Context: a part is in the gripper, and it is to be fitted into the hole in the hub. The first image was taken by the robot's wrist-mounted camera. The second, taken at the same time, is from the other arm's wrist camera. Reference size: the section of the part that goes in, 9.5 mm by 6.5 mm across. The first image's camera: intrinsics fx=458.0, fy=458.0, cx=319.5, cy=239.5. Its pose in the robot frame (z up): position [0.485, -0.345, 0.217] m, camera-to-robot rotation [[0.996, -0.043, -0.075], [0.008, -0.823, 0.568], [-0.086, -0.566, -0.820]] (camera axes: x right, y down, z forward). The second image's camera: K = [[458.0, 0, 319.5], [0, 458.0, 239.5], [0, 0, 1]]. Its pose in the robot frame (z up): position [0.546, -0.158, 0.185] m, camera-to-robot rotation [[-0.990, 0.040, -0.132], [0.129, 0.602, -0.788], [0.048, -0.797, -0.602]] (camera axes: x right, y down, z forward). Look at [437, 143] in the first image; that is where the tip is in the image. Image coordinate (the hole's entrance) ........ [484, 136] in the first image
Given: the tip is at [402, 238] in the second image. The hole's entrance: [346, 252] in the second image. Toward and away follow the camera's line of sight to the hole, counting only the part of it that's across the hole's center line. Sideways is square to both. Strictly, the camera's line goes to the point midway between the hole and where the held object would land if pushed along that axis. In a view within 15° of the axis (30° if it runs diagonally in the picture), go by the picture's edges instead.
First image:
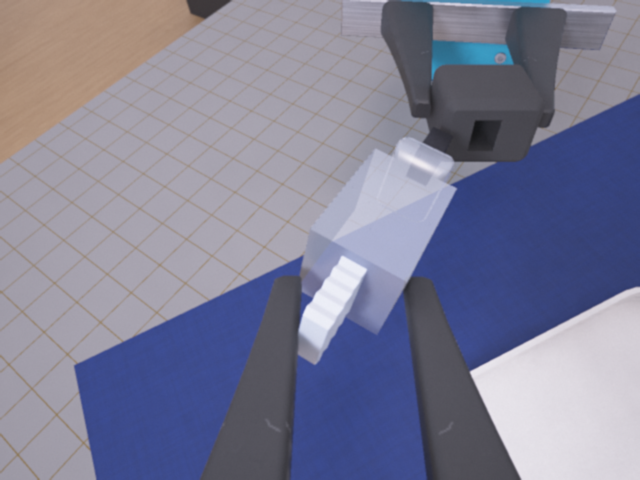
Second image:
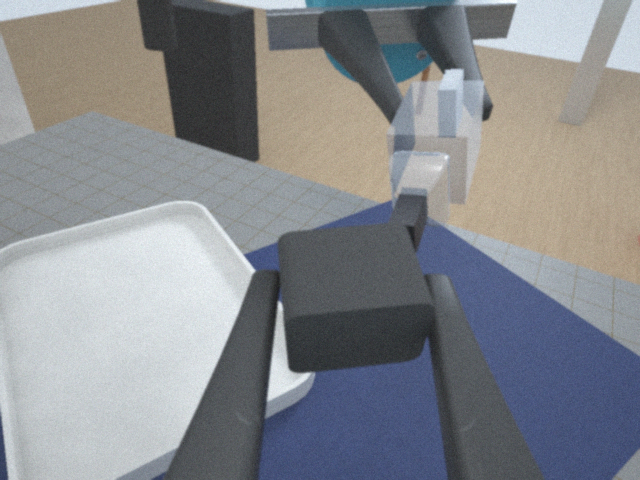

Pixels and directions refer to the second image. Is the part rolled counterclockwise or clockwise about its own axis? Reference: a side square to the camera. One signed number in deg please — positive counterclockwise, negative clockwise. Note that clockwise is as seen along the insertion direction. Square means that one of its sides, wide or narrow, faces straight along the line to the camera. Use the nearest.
-17.7

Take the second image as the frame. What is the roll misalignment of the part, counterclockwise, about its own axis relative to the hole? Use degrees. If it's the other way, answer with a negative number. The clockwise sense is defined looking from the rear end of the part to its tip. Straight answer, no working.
-11.5

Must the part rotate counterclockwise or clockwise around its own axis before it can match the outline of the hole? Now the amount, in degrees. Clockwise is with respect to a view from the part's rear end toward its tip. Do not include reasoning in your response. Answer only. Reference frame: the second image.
11.5° counterclockwise

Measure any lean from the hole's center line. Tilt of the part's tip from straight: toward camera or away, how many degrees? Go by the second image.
Toward, 8.2°

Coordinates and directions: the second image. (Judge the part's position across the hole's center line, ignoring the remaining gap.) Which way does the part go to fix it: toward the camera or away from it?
Toward the camera, 4 mm.

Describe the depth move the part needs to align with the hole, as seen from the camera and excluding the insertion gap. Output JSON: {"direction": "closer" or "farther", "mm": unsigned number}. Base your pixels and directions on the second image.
{"direction": "closer", "mm": 4}

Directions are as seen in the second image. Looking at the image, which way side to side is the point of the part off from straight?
Left

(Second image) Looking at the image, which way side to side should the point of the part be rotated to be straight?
Right

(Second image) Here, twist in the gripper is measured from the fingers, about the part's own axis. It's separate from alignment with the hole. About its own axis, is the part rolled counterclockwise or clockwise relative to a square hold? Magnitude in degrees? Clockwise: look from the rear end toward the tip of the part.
11.4° clockwise
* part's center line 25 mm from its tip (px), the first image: [406, 191]
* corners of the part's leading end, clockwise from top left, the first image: [434, 126], [453, 135], [441, 159], [423, 150]
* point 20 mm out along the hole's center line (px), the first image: [500, 178]
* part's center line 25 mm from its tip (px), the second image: [424, 178]
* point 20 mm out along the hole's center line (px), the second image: [334, 197]
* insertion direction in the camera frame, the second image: [0.12, 0.72, -0.68]
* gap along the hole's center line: 3 mm
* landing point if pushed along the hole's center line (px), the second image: [405, 247]
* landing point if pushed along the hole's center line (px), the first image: [436, 137]
